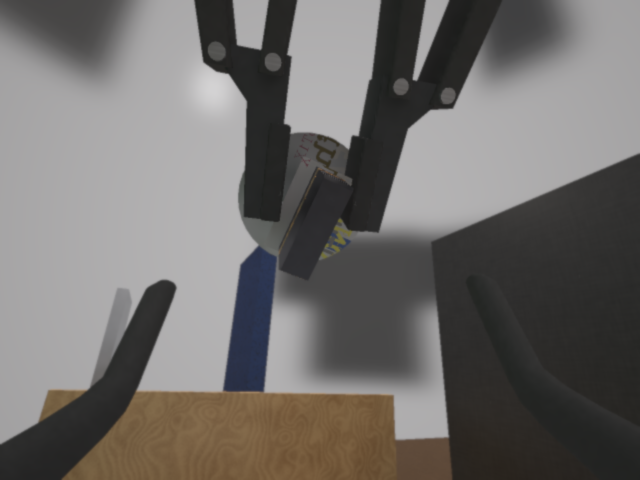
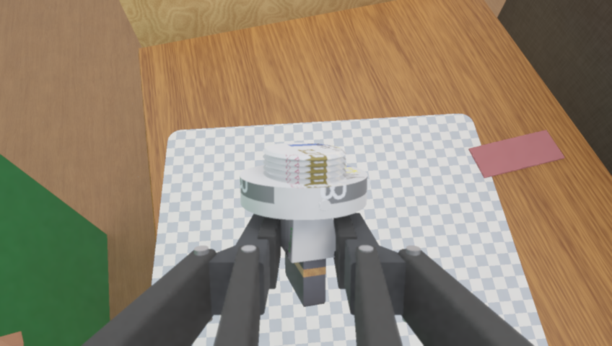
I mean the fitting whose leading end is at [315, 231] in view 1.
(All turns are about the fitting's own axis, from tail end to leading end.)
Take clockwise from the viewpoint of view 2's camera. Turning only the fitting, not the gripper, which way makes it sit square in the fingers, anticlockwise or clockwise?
clockwise
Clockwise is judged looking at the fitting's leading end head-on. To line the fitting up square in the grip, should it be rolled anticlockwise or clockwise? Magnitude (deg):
17° anticlockwise
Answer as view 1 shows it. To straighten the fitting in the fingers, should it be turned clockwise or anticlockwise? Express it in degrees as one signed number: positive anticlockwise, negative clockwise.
17
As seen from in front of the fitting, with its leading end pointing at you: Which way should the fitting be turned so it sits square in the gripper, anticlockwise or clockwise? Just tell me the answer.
anticlockwise
